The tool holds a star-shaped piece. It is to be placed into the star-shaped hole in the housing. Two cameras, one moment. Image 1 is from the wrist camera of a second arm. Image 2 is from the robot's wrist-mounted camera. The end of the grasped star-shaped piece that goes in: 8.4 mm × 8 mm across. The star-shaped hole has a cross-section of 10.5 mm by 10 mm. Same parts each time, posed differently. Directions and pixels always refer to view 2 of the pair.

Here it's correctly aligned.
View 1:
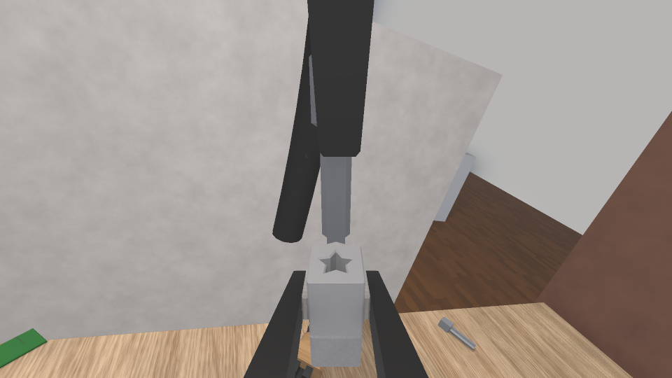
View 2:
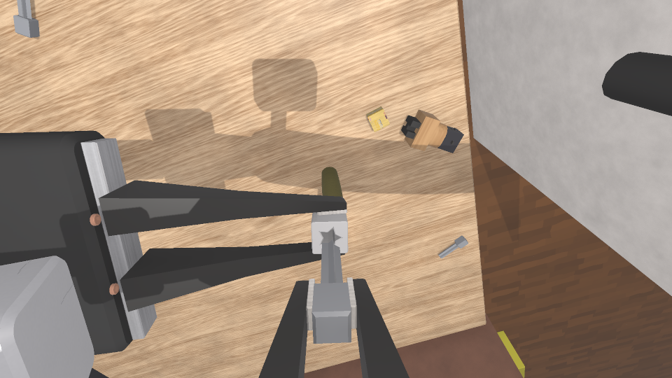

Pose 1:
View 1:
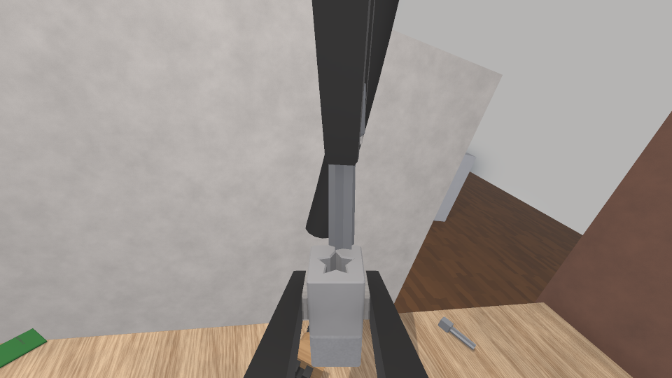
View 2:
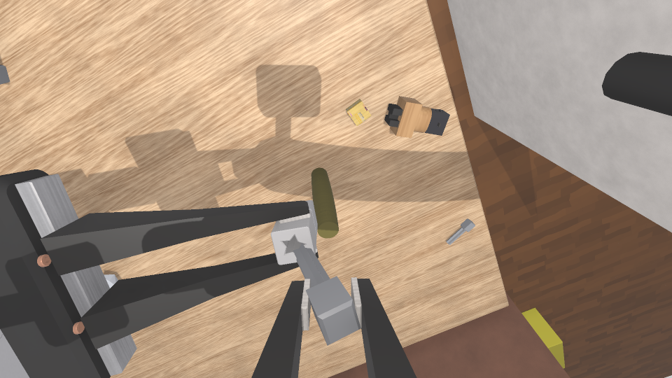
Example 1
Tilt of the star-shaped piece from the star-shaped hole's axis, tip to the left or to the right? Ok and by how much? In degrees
17° left

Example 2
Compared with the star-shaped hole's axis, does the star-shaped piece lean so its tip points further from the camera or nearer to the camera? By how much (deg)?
6° further

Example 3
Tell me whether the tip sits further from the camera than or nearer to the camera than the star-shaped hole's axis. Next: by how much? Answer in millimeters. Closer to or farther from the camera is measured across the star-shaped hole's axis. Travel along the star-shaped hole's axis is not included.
0.3 mm further

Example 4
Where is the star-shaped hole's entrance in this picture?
(293, 246)

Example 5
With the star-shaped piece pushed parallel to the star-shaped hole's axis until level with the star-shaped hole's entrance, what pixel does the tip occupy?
(302, 248)
